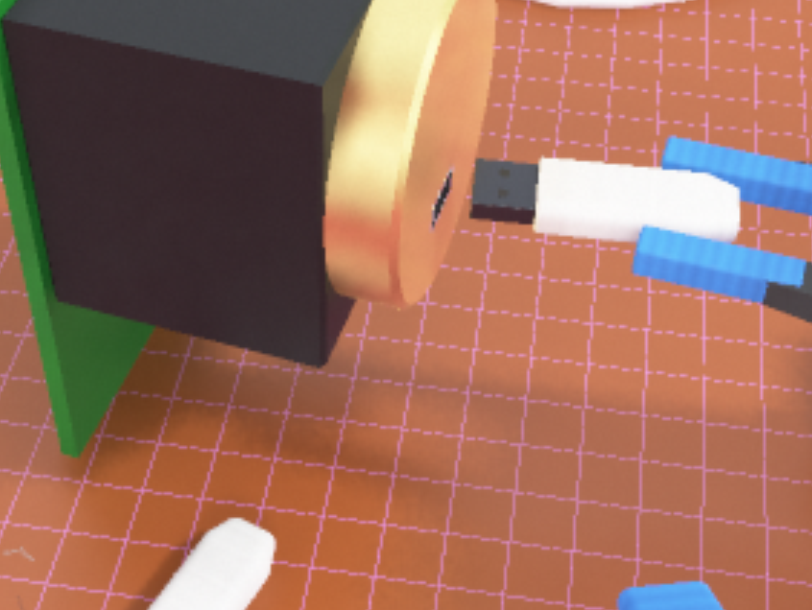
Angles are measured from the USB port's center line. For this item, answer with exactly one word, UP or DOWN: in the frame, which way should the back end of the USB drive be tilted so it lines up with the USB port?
DOWN
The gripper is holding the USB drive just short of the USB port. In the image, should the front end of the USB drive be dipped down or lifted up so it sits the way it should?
up
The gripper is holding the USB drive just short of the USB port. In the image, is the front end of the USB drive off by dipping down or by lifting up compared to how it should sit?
down
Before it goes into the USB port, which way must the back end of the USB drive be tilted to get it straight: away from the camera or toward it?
The back end must be tilted 9° toward the camera.
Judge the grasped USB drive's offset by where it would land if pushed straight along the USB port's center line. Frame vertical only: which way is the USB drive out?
Toward the top
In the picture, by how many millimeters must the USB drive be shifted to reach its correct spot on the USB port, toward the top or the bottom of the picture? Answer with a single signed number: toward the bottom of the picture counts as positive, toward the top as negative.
+3.2 mm
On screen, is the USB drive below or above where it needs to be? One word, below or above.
above
